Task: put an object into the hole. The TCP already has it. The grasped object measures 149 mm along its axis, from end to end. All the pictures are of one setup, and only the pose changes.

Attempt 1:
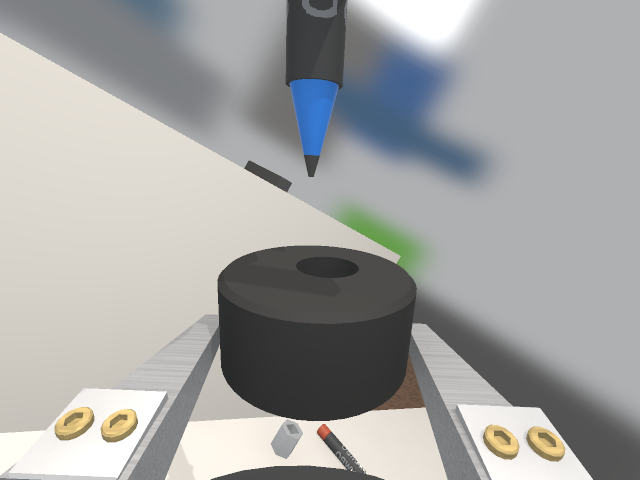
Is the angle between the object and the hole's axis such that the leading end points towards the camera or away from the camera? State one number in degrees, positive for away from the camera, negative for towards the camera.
0.0
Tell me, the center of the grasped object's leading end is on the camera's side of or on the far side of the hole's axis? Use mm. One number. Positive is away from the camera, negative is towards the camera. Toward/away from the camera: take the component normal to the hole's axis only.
5
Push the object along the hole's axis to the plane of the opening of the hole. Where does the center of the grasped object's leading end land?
x=308, y=260
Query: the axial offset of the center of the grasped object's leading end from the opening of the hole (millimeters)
26 mm

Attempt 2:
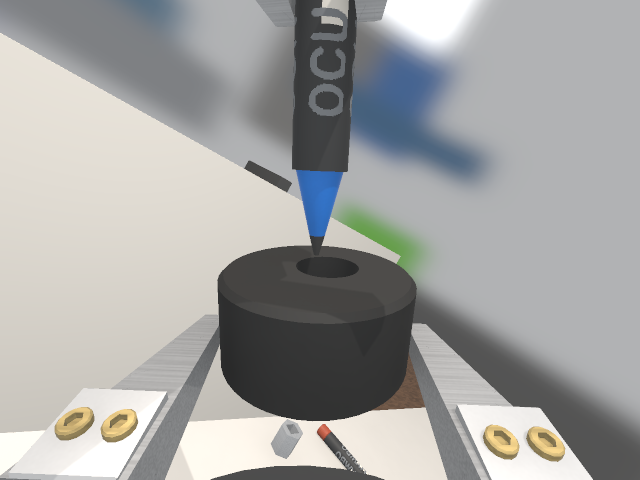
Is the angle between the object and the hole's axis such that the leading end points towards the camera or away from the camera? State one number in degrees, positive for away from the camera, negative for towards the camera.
0.0
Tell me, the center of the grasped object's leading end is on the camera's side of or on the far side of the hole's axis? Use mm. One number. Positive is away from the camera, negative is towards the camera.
0
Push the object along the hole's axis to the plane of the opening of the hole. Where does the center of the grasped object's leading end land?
x=315, y=265
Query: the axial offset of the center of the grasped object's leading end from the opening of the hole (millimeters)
3 mm

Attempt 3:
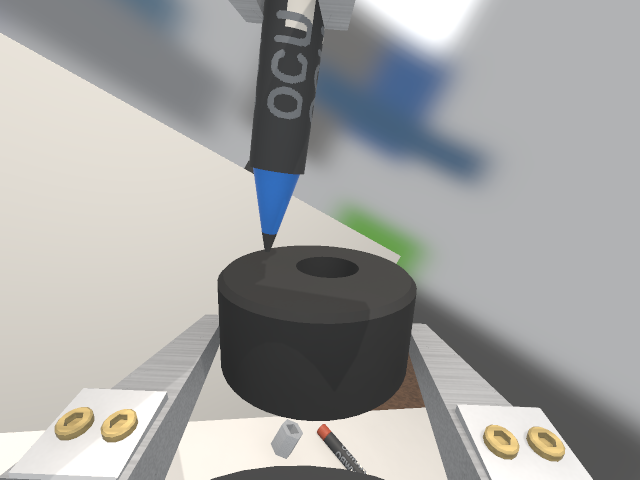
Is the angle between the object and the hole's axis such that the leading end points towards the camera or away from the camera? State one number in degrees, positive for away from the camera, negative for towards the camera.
2.1
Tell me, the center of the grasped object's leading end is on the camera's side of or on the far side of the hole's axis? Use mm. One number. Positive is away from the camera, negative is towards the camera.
4
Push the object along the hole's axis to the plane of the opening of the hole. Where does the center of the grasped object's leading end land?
x=267, y=261
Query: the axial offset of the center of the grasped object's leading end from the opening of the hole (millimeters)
3 mm

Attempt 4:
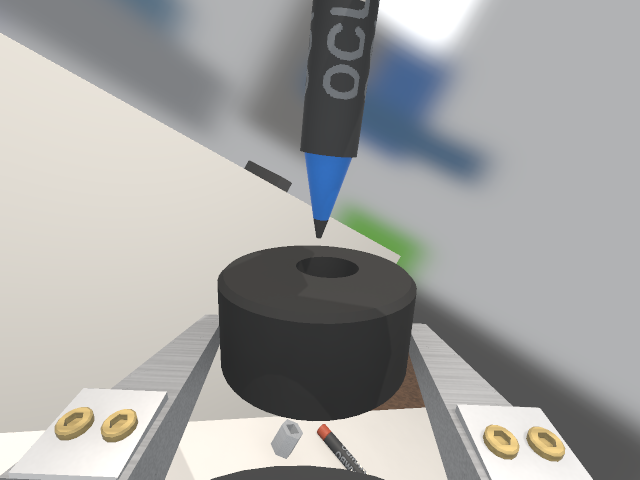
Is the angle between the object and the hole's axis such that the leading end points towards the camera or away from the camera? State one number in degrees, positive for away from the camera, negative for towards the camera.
5.8
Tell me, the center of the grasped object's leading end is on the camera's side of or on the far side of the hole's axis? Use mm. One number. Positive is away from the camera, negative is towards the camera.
2
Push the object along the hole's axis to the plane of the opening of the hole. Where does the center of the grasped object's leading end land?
x=317, y=263
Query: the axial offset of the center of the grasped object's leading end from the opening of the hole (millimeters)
8 mm

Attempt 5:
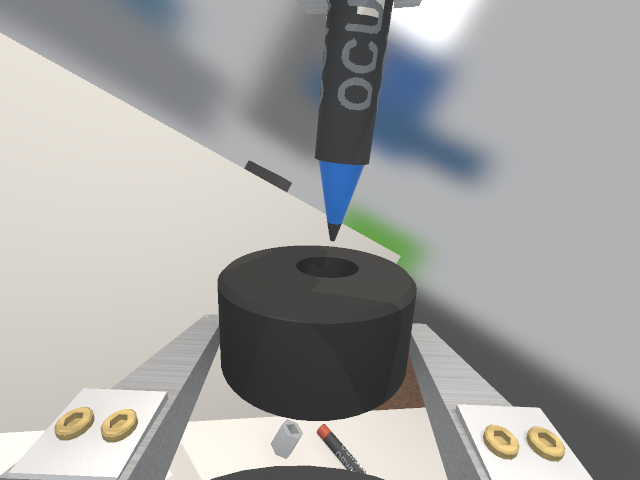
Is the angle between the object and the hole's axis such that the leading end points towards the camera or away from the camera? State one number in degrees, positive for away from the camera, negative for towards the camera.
6.6
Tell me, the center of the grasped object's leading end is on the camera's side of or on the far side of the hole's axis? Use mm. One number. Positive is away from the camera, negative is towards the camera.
6
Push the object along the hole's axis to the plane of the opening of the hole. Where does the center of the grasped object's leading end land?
x=331, y=260
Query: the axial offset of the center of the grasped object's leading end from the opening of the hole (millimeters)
7 mm

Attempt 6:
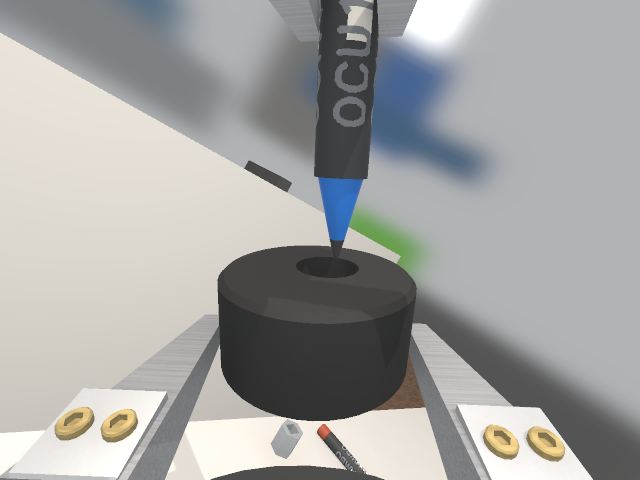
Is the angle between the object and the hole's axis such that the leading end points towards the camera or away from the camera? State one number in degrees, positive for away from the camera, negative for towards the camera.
0.0
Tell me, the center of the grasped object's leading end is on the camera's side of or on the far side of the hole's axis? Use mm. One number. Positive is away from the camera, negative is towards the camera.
4
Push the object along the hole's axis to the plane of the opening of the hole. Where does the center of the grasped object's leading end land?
x=335, y=262
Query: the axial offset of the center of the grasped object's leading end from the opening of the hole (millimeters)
2 mm

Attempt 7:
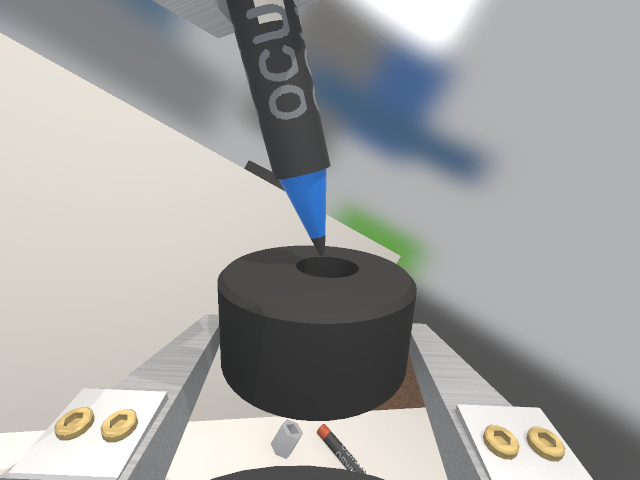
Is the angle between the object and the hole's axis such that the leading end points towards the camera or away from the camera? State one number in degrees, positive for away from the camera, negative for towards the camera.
5.1
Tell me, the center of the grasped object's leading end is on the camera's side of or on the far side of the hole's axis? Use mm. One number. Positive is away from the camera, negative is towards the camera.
0
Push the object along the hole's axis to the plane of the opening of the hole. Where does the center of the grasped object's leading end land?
x=321, y=266
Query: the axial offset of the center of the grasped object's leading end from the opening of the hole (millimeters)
4 mm

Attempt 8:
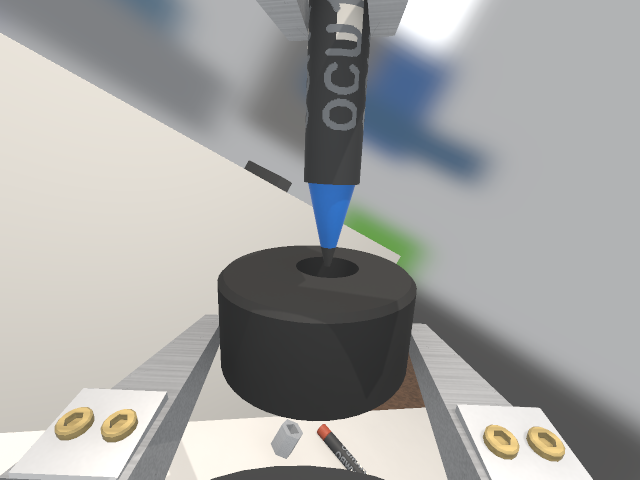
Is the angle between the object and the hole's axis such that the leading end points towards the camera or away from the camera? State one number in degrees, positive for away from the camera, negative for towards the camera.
0.0
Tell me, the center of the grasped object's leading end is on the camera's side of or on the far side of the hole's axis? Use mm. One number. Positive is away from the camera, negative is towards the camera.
0
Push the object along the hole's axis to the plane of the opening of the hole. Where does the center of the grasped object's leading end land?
x=327, y=266
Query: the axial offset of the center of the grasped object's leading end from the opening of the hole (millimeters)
0 mm
